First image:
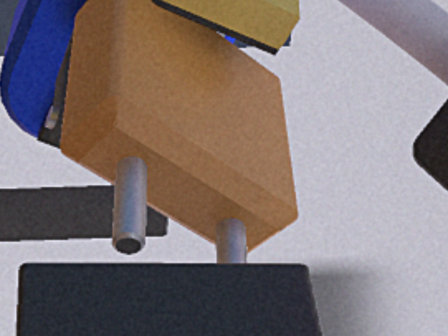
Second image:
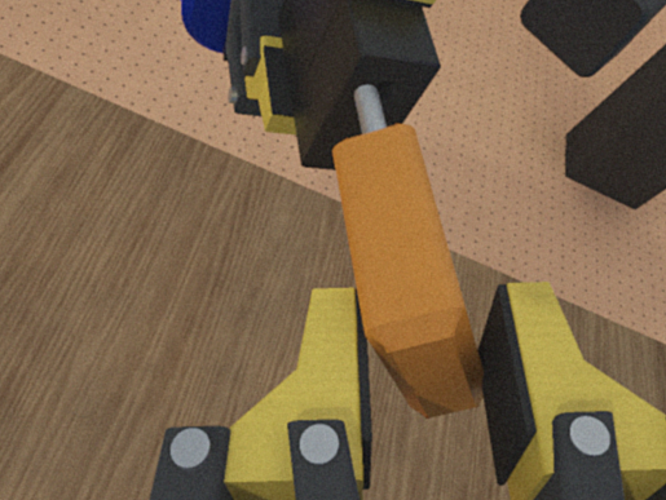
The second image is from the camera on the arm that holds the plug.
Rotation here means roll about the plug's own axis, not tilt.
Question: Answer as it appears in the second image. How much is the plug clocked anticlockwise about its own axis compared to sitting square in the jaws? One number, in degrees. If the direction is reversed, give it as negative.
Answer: 14.4

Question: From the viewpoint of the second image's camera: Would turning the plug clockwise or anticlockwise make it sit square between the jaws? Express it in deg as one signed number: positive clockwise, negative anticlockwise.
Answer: 14.4

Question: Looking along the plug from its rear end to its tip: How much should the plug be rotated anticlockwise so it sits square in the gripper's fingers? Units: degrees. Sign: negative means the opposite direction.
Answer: -14.4

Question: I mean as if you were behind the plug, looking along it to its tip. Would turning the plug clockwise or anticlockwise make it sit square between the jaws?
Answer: Clockwise
